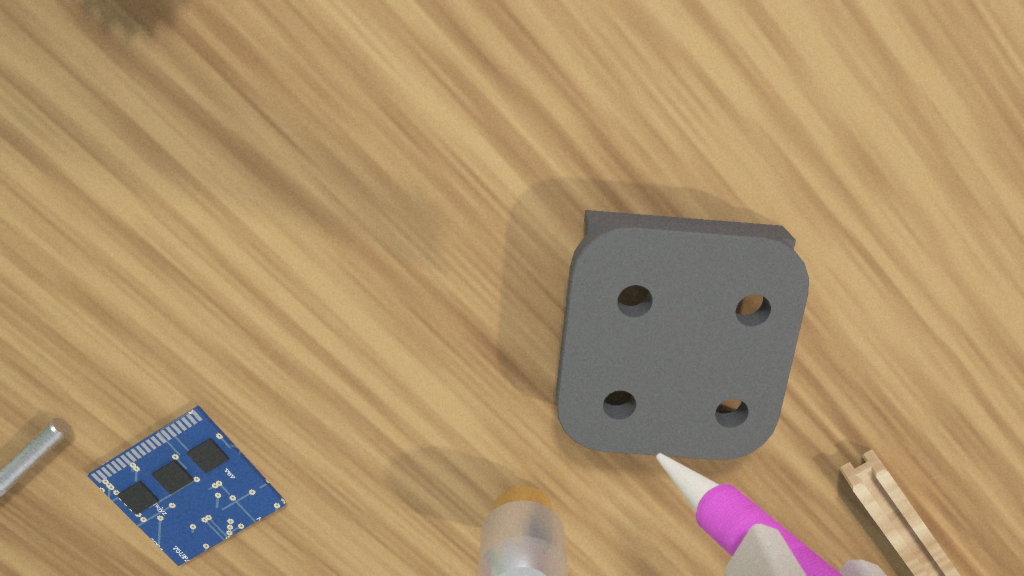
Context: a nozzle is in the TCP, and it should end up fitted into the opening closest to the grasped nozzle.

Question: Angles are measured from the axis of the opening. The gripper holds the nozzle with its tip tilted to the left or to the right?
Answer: The tip is tilted to the left.

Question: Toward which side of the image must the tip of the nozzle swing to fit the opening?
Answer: Right

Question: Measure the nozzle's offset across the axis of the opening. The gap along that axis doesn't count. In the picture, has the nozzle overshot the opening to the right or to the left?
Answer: It has overshot to the right.

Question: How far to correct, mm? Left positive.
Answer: 6.3 mm

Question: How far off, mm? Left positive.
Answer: -6.3 mm

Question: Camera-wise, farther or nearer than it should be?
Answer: Nearer

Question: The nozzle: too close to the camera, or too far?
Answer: Too close

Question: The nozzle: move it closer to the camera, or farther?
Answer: Farther
